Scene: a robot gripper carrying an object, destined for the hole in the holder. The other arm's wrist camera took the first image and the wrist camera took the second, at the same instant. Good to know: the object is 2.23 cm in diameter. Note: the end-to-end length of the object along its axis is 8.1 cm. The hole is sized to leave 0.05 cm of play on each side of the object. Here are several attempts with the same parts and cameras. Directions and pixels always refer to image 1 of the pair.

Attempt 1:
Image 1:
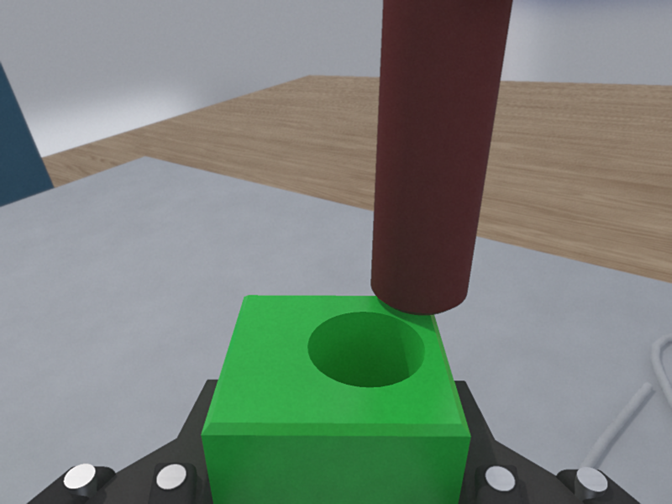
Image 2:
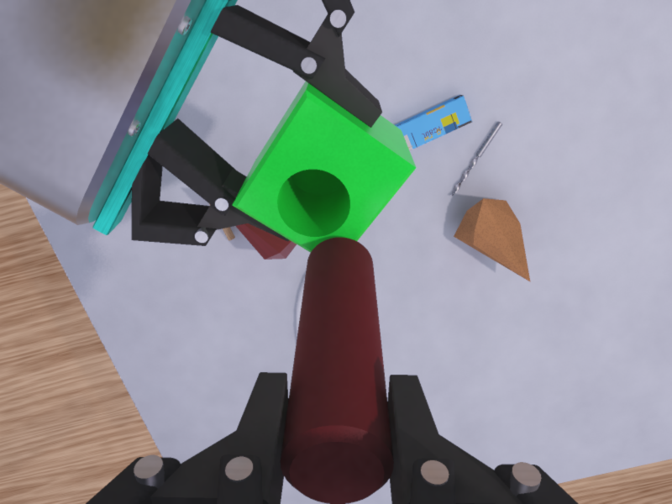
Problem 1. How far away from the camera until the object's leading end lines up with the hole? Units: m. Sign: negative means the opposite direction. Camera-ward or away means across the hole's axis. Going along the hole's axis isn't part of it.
-0.0209

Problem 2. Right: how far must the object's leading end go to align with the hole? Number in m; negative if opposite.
-0.0101
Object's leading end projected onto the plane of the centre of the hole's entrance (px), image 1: (417, 293)

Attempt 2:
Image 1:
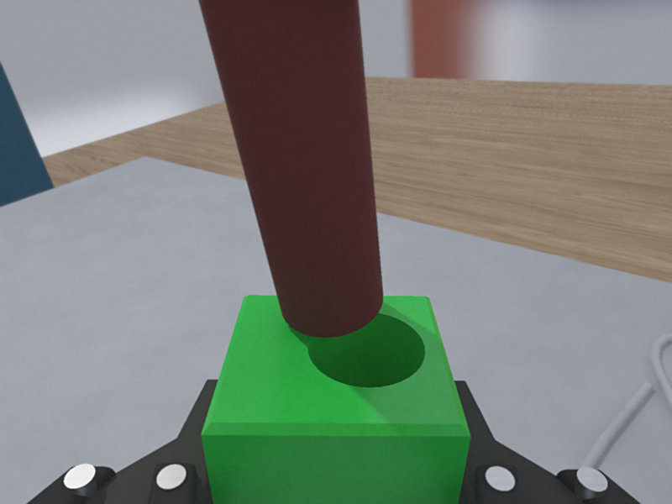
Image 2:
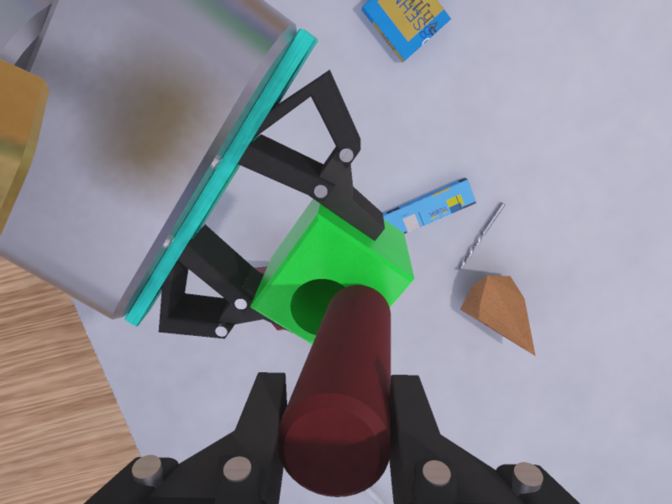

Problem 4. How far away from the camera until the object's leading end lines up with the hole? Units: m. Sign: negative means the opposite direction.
-0.0108

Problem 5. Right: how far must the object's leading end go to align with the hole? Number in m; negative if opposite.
0.0071
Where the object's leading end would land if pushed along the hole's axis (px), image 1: (332, 313)

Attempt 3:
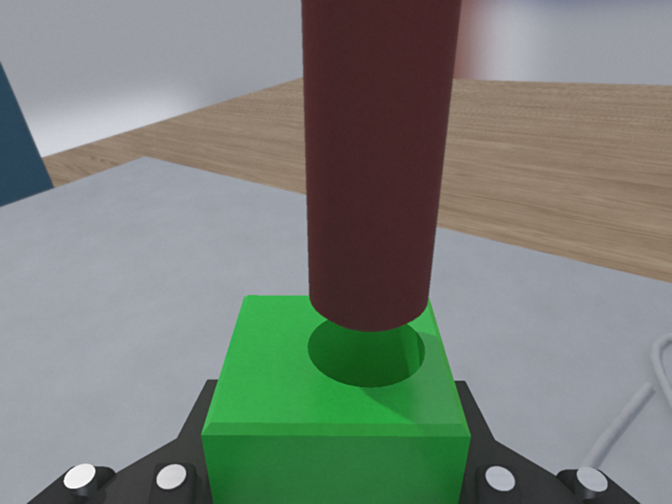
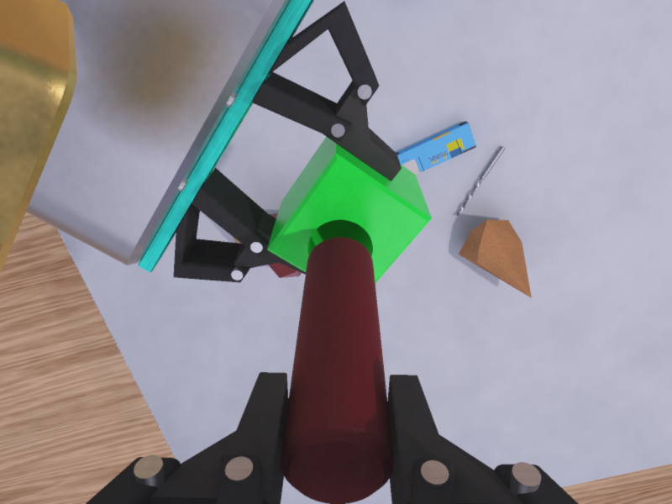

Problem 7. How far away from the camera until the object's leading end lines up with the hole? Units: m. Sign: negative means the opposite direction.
0.0000

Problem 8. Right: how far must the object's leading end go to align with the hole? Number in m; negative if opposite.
0.0000
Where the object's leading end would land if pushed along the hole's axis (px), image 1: (366, 345)

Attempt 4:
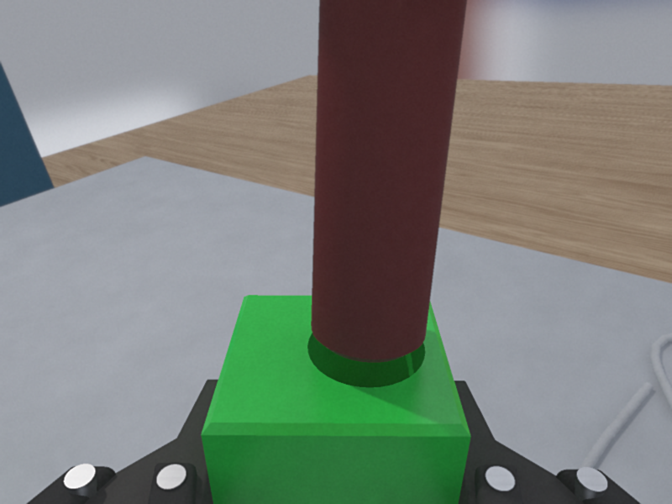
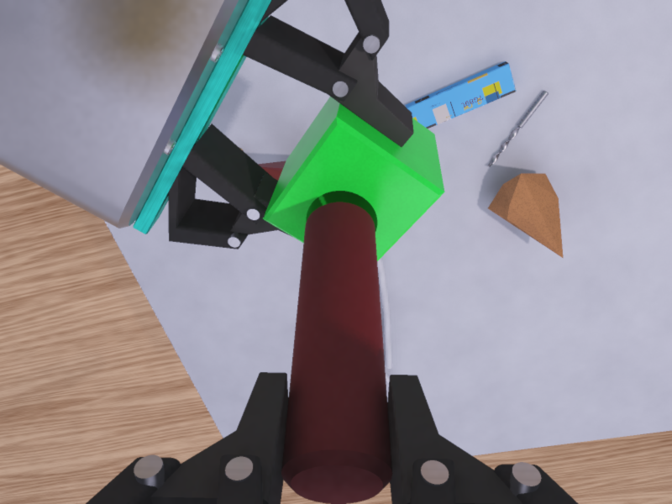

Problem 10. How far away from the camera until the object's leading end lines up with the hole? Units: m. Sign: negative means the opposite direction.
0.0002

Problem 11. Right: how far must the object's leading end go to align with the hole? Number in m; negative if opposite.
-0.0002
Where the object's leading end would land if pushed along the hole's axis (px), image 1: (367, 346)

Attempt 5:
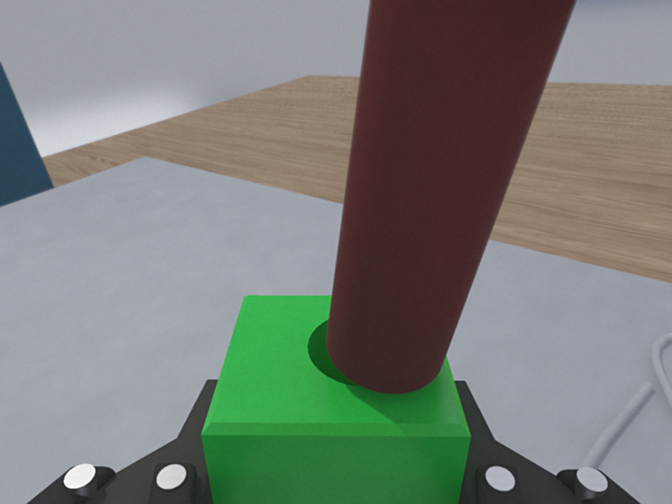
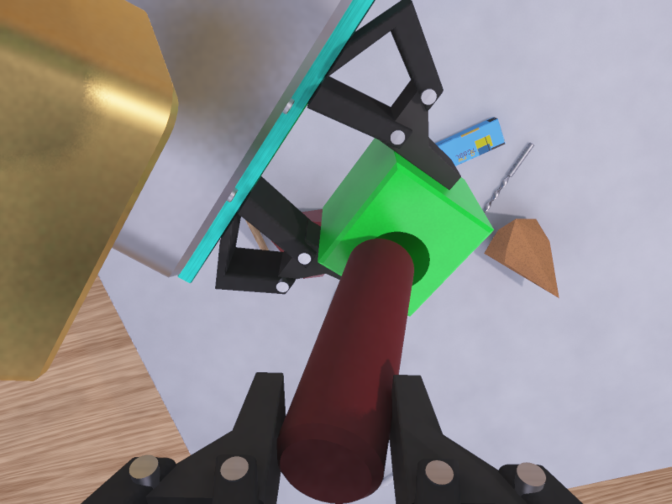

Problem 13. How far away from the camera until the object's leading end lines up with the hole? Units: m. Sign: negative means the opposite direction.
0.0036

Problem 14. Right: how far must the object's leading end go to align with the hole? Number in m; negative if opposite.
-0.0034
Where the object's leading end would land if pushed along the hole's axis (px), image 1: (382, 358)
